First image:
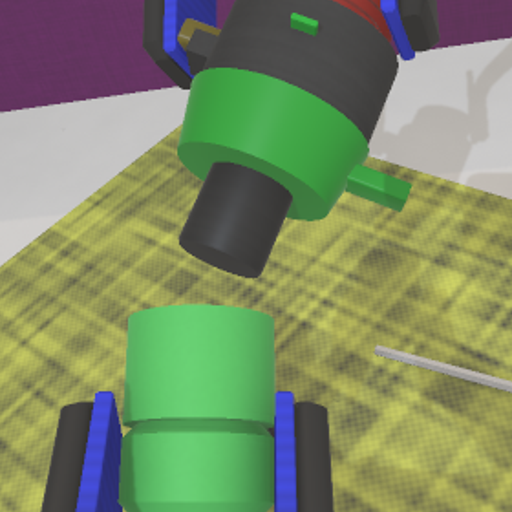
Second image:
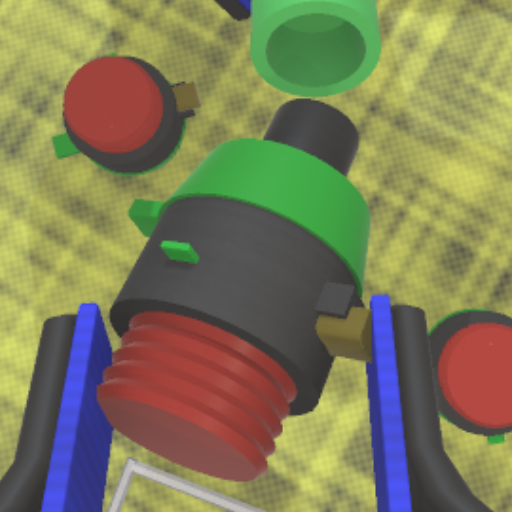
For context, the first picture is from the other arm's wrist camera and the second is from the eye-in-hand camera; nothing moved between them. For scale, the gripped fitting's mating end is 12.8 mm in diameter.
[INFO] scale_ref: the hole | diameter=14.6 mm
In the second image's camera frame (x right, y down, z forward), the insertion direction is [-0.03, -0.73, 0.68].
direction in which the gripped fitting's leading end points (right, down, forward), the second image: [0.35, -0.74, 0.57]
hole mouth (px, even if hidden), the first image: [201, 321]
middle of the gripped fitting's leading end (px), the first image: [218, 259]
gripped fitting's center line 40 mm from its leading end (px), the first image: [321, 24]

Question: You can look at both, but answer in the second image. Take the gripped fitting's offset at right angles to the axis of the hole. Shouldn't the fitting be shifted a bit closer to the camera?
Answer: Yes
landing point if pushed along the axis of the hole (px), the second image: [316, 78]
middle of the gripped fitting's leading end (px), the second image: [318, 127]
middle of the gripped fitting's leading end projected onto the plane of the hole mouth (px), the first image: [217, 329]
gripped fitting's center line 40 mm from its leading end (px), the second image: [200, 385]
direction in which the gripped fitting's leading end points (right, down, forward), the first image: [-0.38, 0.88, -0.28]

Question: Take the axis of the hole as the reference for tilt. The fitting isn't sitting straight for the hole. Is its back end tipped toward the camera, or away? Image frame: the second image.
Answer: Away

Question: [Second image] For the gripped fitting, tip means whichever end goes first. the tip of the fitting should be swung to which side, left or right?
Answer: left

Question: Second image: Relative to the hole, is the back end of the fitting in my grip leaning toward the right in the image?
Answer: No
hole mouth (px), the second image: [315, 51]

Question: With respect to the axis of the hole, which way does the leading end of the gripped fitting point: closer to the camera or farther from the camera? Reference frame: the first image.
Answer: farther

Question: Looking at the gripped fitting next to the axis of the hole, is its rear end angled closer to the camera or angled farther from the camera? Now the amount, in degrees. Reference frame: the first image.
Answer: closer, 4°

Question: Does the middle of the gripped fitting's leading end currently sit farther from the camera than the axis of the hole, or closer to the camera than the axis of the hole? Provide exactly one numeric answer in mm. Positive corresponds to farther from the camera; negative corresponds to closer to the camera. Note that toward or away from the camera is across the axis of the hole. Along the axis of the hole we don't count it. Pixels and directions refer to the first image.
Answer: 5

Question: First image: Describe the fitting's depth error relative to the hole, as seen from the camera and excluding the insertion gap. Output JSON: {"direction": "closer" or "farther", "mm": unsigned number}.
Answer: {"direction": "farther", "mm": 5}
